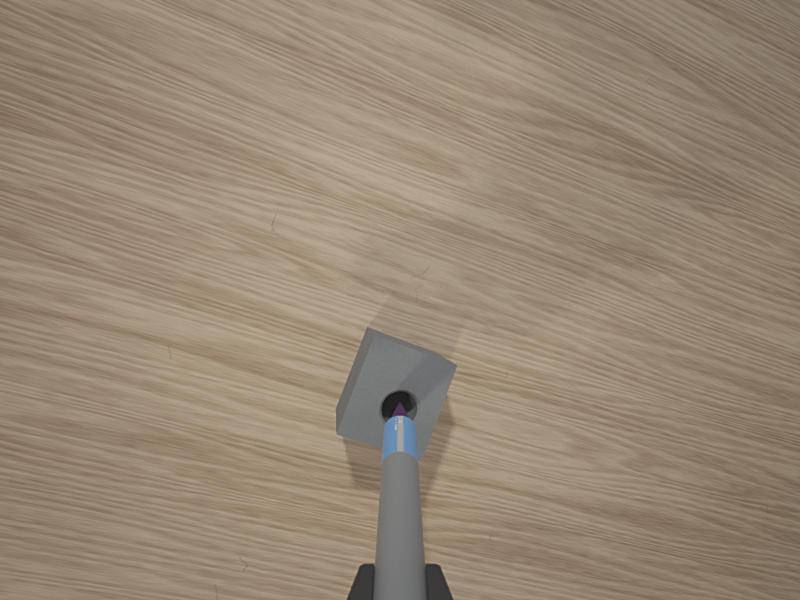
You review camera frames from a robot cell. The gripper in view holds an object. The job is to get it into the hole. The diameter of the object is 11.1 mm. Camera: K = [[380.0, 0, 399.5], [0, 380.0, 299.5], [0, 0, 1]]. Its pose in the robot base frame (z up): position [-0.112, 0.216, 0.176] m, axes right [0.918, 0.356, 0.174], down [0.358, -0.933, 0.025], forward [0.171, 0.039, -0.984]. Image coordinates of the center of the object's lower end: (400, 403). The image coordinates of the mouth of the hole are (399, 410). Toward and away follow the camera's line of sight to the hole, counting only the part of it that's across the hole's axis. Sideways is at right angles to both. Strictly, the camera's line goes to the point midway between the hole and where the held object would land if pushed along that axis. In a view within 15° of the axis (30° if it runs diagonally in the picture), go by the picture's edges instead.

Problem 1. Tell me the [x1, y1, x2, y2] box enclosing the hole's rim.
[381, 391, 417, 428]
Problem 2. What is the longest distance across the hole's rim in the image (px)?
37 px
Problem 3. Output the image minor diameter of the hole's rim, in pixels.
35 px
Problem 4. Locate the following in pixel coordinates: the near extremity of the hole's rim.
(390, 394)
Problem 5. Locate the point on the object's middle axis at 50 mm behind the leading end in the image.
(400, 507)
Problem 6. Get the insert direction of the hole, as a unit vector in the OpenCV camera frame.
[-0.17, -0.02, 0.98]
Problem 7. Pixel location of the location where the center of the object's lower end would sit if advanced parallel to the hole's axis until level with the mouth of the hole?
(399, 403)
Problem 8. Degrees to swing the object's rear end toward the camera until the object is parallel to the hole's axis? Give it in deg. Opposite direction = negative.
+8.3
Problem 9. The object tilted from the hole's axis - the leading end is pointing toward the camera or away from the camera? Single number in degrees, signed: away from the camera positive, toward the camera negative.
-8.3
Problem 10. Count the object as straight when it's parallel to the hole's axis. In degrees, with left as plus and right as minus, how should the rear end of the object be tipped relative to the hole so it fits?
-15.8°
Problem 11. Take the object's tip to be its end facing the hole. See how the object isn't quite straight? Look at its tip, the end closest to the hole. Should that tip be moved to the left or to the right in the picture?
Left
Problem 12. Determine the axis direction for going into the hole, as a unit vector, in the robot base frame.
[0.00, 0.00, -1.00]
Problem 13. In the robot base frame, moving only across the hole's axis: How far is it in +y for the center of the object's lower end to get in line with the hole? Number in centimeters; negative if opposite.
-0.2
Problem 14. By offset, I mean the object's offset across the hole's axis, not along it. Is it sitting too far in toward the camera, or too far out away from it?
Too far in toward the camera
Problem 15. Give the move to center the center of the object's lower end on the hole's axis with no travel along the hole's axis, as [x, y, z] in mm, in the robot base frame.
[0.9, -2.4, 0.0]
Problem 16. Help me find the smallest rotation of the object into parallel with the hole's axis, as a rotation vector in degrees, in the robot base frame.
[-17, 4, 0]
